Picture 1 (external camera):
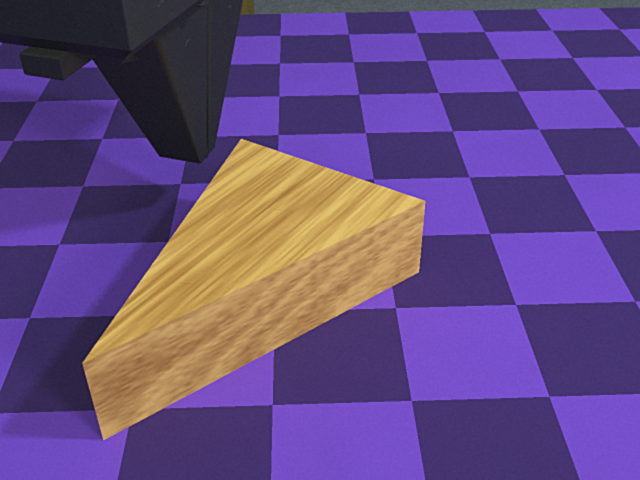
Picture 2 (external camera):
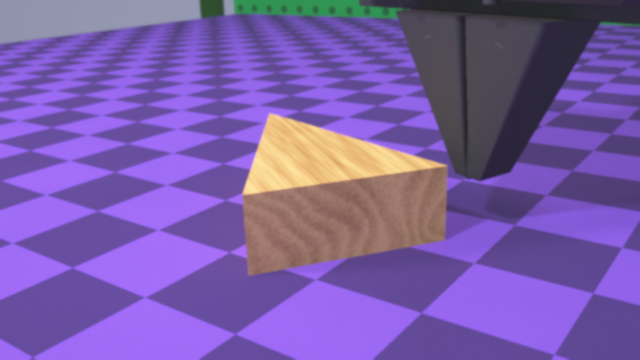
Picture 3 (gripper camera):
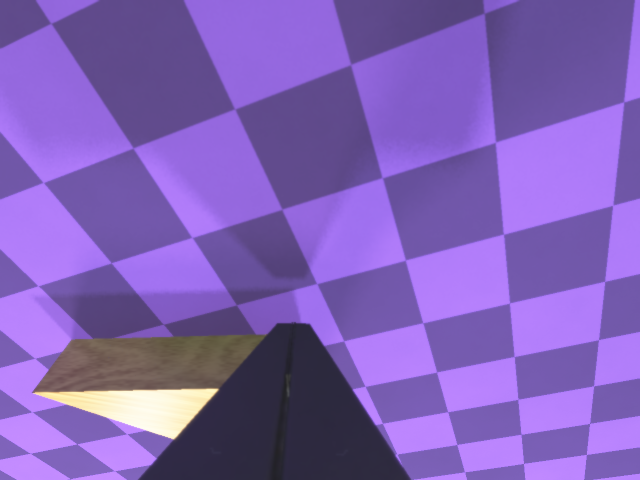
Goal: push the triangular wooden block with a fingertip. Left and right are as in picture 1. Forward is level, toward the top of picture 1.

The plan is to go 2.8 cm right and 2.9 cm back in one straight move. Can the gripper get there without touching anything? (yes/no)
no
